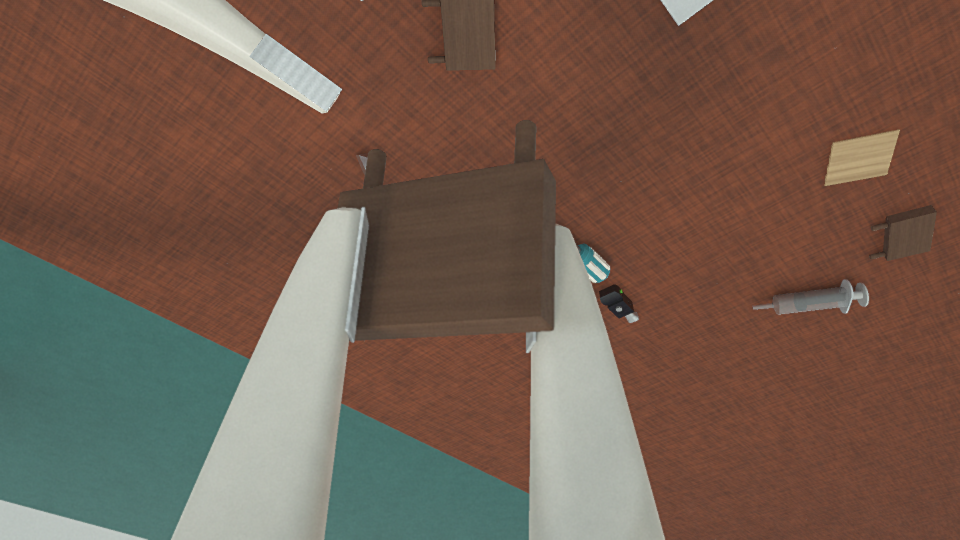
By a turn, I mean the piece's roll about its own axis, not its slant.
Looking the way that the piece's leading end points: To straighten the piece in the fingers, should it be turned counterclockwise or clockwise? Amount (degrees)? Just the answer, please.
Clockwise, 26.9 deg
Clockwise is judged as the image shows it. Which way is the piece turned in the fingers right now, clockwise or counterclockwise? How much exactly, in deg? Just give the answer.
Counterclockwise, 26.9 deg
